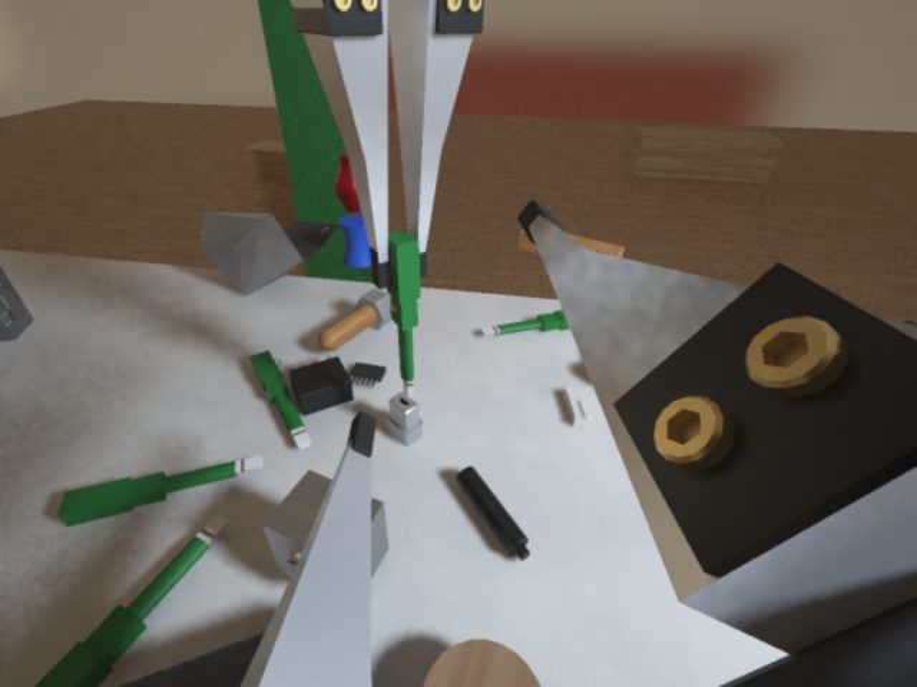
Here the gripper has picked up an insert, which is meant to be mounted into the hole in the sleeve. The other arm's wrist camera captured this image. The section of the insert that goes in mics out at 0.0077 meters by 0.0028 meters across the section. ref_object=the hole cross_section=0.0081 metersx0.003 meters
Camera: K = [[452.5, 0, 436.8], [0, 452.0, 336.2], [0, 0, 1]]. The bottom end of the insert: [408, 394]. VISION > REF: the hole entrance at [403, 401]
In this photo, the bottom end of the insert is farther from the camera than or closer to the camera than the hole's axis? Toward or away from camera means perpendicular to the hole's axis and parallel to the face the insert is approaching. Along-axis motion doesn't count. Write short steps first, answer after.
Tip at [408, 394], hole at [403, 401]
Gap along the axis ≈ 9.9 mm
Pushed straight in, it lands at [408, 407]
Its miss has a component of 6.2 px closer to the camera
Scale that way ≈ 1.26 px/mm
Offset = 6.2 / 1.26 = 4.9 mm
=> Closer
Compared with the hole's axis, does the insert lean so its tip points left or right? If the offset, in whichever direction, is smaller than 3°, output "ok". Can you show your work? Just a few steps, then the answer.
Tip at [408, 394]
50 mm back along its center line: [404, 318]
If it were straight, that would be at [404, 318]
The difference has a component of 0.4 px left
At about 2.09 px/mm, that's 0.4 / 2.09 = 0.2 mm
Its top leans asin(0.2 / 50) = 0° that way
=> ok
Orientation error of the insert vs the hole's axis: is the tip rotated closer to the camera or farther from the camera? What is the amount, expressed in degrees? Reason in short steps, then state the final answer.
Tip at [408, 394]
50 mm back along its center line: [404, 318]
If it were straight, that would be at [404, 318]
The difference has a component of 0.0 px farther from the camera
At about 1.15 px/mm, that's 0.0 / 1.15 = 0.0 mm
Its top leans asin(0.0 / 50) = 0° that way
=> 0°
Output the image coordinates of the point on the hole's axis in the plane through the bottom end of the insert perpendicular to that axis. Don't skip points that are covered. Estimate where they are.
[403, 388]
